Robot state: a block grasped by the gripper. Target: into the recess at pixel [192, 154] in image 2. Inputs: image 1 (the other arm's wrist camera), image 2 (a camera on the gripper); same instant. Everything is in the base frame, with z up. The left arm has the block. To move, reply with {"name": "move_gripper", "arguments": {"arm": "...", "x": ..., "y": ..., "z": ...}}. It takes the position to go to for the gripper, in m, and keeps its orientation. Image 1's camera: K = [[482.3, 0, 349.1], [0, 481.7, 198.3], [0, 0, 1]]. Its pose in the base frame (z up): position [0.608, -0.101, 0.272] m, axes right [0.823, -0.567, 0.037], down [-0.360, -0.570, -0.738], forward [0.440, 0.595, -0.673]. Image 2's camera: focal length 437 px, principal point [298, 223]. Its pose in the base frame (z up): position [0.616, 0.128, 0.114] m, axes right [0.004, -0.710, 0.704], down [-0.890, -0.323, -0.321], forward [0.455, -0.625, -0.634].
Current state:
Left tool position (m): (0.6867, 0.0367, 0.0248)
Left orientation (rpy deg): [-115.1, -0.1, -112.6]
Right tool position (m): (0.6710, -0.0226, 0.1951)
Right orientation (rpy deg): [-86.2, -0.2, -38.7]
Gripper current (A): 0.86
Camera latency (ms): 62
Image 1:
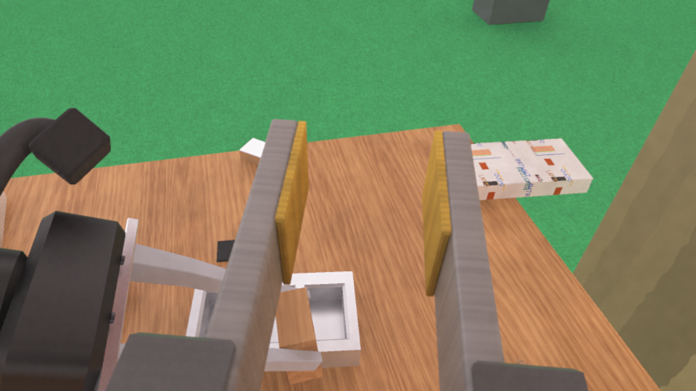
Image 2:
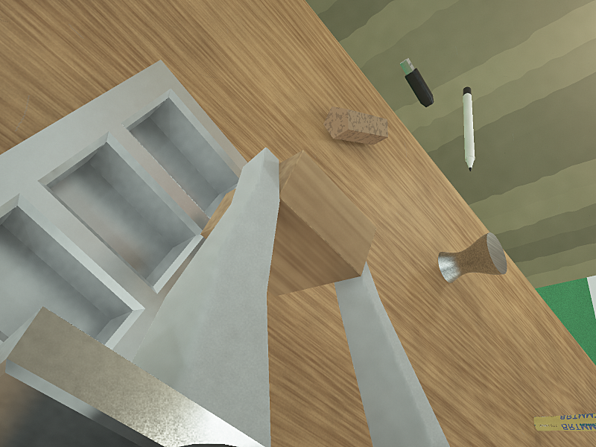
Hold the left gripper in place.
{"name": "move_gripper", "arguments": {"arm": "left", "x": 0.6867, "y": 0.0367, "z": 0.0248}}
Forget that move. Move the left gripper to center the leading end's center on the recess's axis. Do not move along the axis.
{"name": "move_gripper", "arguments": {"arm": "left", "x": 0.7190, "y": 0.0602, "z": 0.0248}}
